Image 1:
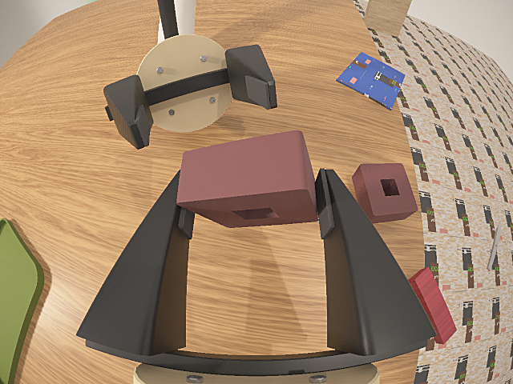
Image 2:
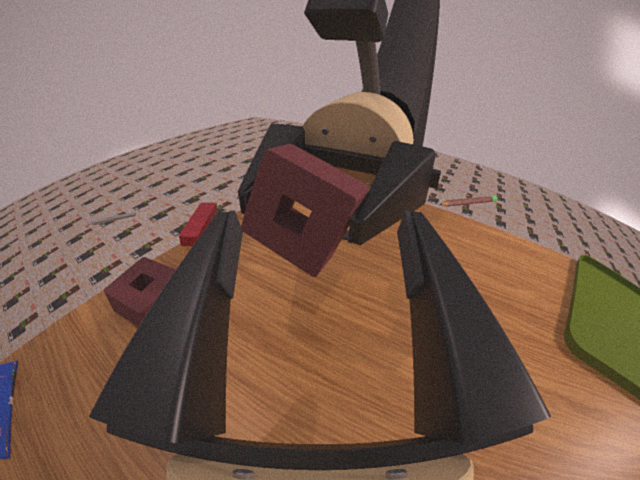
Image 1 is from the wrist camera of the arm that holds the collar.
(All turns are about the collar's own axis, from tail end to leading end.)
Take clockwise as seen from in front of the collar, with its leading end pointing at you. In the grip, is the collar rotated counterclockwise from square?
no
